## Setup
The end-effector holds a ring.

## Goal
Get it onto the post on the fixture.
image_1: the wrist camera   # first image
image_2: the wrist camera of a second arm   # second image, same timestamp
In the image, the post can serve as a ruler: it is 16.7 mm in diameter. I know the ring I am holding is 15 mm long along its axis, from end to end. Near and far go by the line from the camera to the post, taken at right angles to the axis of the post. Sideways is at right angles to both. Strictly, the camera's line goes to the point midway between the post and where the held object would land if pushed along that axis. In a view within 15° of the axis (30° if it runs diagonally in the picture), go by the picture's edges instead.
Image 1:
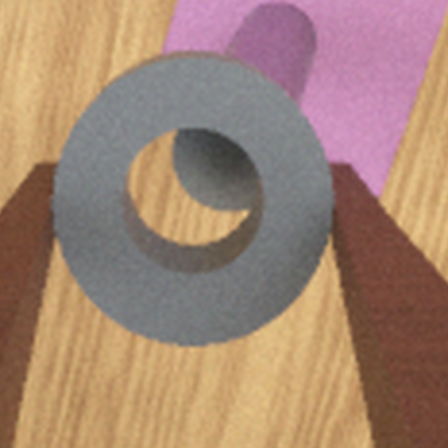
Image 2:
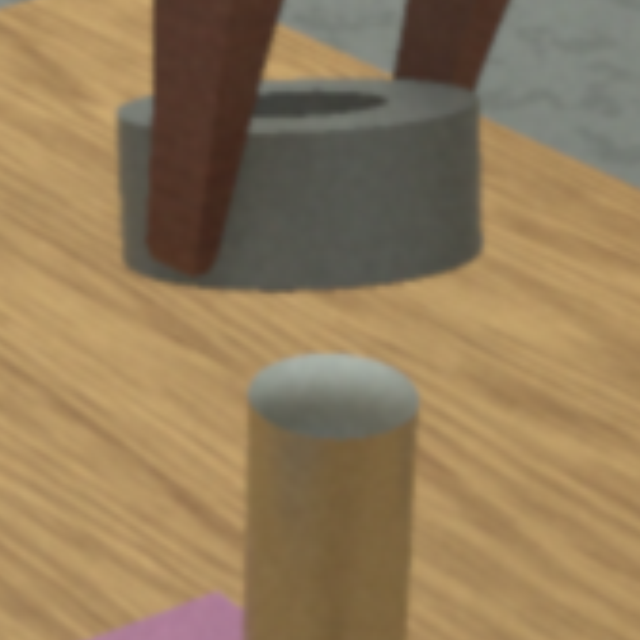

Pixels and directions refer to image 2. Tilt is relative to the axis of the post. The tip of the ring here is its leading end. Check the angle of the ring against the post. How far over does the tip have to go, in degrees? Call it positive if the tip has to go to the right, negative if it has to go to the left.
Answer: -4°
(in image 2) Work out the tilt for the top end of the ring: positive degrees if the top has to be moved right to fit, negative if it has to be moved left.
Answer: +4°
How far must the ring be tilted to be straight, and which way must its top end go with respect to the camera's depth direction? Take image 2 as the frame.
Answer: 16 degrees, top end toward the camera
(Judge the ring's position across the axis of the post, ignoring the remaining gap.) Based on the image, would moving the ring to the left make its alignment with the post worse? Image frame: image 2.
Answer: Yes
